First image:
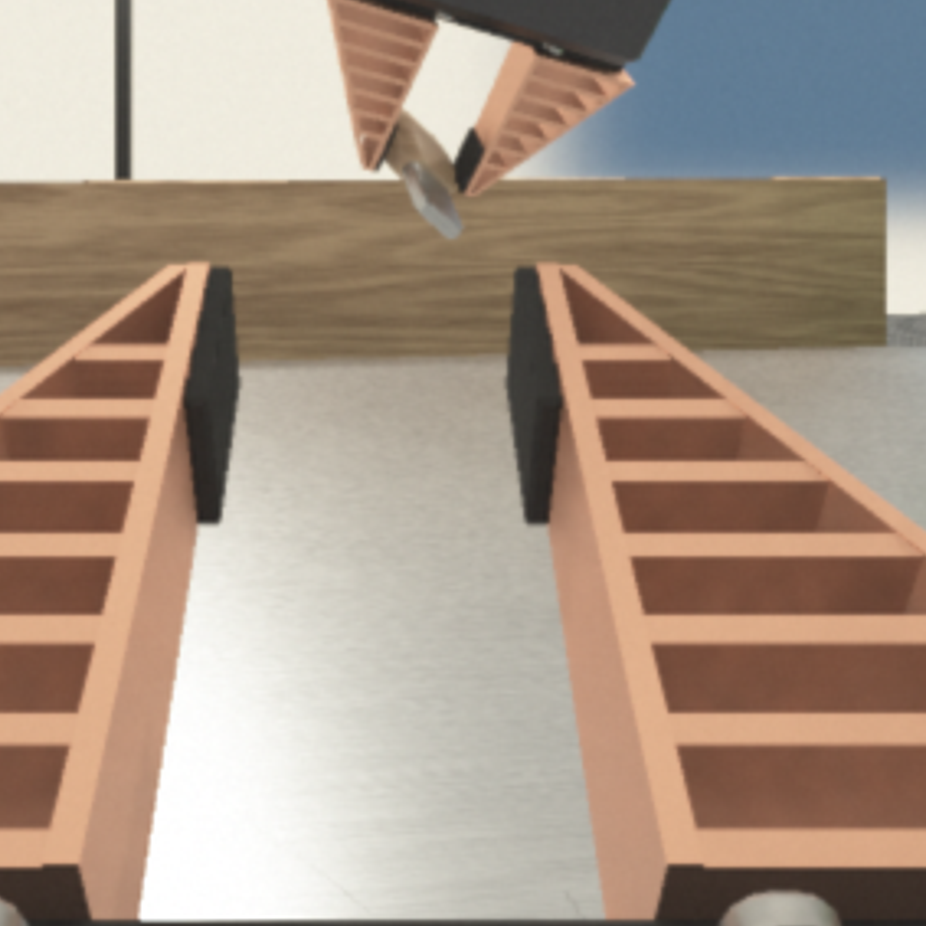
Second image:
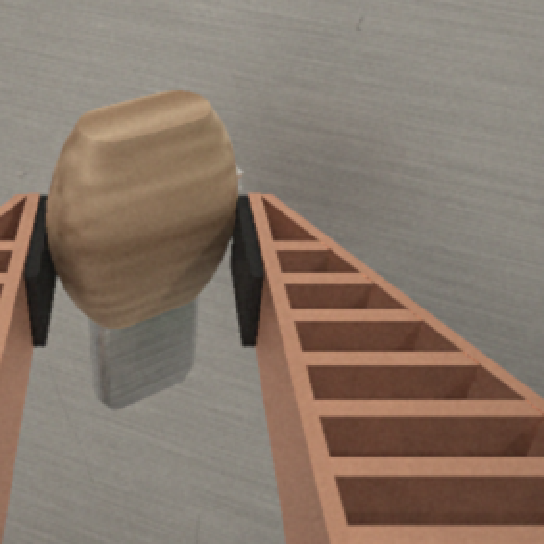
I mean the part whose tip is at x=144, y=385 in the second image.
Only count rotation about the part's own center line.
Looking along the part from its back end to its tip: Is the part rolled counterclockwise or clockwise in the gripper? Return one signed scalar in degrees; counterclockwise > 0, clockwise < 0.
+27
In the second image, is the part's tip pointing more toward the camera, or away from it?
Away
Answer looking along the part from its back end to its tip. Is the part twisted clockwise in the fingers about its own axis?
No
